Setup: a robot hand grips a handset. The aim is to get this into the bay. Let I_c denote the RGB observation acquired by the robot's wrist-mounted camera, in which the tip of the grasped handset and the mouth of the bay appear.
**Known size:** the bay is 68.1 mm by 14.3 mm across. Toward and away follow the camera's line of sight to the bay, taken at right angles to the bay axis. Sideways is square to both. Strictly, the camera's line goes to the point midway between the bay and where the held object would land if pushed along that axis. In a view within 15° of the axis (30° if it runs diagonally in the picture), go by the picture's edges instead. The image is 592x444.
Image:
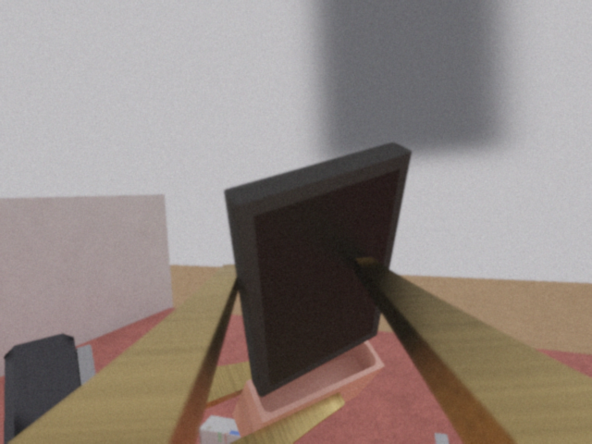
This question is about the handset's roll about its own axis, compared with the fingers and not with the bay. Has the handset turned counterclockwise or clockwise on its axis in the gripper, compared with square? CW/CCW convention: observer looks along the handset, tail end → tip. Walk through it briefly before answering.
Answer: Across its tip, its midline runs from (255, 388) to (371, 327)
Square in the fingers, that would run from (249, 359) to (386, 352)
So it's rolled about 26° counterclockwise
=> counterclockwise
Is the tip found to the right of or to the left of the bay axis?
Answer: left
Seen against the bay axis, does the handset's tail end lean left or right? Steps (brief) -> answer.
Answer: Tip at (318, 355)
50 mm back along its center line: (321, 278)
If it were straight, that would be at (359, 292)
The difference has a component of 39.5 px left
At about 2.7 px/mm, that's 39.5 / 2.7 = 14.6 mm
Its tail end leans asin(14.6 / 50) = 17° that way, so its tip points right
=> left
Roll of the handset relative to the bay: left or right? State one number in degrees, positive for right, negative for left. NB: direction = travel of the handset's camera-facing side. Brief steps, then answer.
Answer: Across its tip, its midline runs from (255, 388) to (371, 327)
Matched to the bay, that would run from (255, 387) to (372, 328)
So it's rolled about 1° right
=> 1
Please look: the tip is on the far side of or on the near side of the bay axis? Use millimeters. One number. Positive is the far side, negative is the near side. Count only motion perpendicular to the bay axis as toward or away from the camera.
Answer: -4.9
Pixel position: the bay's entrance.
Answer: (320, 373)
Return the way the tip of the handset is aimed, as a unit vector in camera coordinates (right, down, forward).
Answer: [0.02, 0.81, 0.58]
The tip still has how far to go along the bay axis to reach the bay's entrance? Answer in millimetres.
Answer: 18.2 mm
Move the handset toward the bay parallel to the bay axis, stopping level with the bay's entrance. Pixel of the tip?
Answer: (306, 373)
